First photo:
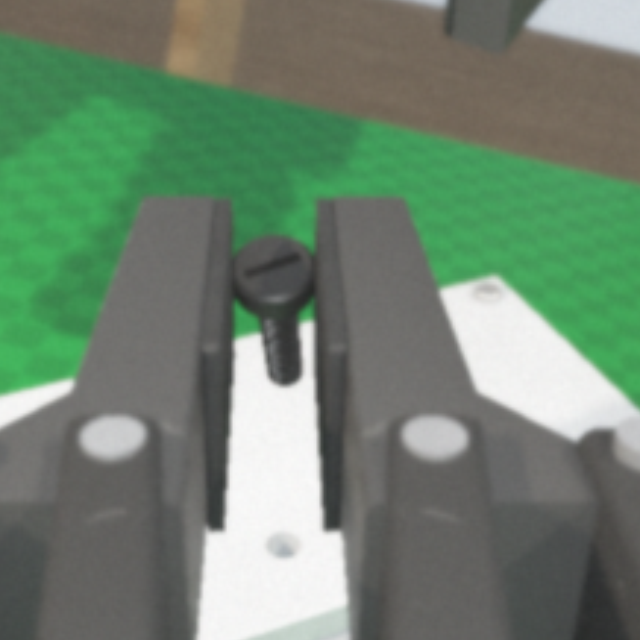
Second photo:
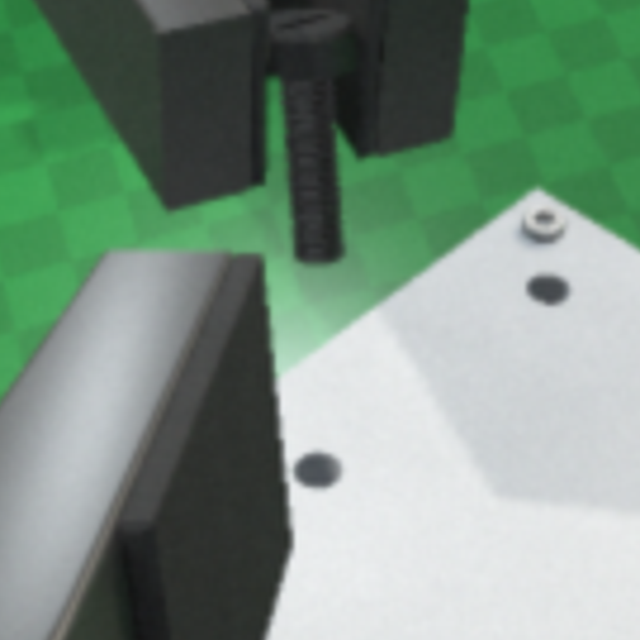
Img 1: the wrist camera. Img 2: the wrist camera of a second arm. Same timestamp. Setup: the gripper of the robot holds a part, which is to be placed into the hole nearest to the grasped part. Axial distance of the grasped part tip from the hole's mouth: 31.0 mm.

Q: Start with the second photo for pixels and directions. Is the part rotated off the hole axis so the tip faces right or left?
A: Right
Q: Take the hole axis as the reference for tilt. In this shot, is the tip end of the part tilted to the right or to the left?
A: It's tilted to the right.
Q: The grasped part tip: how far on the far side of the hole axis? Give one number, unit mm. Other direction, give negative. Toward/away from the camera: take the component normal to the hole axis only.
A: -1
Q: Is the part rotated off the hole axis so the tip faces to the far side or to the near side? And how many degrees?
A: Near side, 20°
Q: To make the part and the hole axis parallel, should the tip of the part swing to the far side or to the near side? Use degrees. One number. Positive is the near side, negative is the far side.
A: -20
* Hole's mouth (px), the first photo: (283, 545)
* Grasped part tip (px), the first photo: (285, 371)
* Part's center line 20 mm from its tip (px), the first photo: (274, 277)
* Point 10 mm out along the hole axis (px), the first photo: (283, 494)
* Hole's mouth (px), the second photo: (318, 470)
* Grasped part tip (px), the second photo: (319, 256)
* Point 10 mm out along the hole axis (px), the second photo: (317, 405)
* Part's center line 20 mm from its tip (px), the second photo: (303, 48)
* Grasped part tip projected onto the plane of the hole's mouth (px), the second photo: (320, 474)
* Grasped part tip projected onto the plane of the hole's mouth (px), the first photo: (283, 541)
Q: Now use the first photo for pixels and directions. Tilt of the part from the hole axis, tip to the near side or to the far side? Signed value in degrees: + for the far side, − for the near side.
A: 20
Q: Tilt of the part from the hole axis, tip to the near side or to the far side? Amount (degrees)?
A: Far side, 20°
